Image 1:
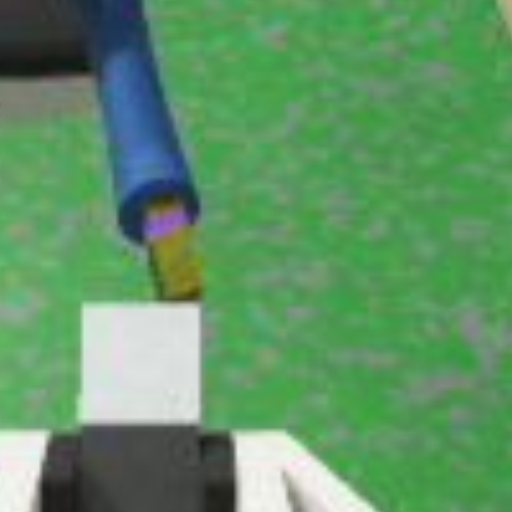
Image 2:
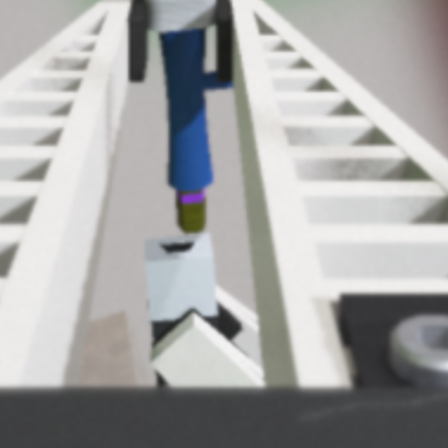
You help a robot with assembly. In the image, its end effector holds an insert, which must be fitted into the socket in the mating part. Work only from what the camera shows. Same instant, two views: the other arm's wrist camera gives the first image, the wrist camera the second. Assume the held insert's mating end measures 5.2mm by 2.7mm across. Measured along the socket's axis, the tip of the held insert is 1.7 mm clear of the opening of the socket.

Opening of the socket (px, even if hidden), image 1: (141, 352)
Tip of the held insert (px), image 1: (182, 311)
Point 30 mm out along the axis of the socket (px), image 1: (142, 74)
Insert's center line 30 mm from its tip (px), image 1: (116, 35)
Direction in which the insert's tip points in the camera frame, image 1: [0.18, 0.79, -0.58]
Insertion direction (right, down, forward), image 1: [0.00, 0.80, -0.61]
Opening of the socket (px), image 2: (178, 247)
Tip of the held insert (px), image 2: (193, 228)
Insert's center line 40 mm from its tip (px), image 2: (181, 19)
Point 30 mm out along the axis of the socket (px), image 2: (164, 81)
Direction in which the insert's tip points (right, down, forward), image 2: [0.05, 0.90, 0.44]
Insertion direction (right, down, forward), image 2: [0.08, 0.96, 0.27]
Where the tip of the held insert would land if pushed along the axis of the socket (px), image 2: (193, 237)
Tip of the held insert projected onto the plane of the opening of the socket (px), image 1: (182, 328)

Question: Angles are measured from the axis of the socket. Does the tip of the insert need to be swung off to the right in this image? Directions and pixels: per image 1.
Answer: No.

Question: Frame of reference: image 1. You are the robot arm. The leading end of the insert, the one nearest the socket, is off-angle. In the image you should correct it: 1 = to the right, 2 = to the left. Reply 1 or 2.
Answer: 2

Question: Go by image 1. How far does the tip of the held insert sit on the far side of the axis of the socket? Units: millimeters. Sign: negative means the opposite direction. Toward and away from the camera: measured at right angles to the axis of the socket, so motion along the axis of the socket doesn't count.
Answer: -2.9

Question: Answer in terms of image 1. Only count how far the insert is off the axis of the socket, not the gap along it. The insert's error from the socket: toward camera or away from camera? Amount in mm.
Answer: Toward camera, 2.9 mm.

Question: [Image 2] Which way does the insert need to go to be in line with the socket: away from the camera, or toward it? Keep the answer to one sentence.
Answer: It needs to go toward the camera.

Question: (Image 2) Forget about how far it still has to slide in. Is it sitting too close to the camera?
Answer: No

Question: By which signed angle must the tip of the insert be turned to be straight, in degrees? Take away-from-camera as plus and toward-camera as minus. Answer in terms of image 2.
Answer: -10°

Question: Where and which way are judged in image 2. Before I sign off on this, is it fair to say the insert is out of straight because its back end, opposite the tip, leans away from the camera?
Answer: No
